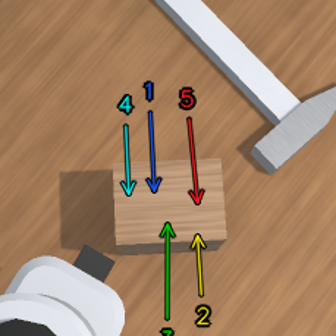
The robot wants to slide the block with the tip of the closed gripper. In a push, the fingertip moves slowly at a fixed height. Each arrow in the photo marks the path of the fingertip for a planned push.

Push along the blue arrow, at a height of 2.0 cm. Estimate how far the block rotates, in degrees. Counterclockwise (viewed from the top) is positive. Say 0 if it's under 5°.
32
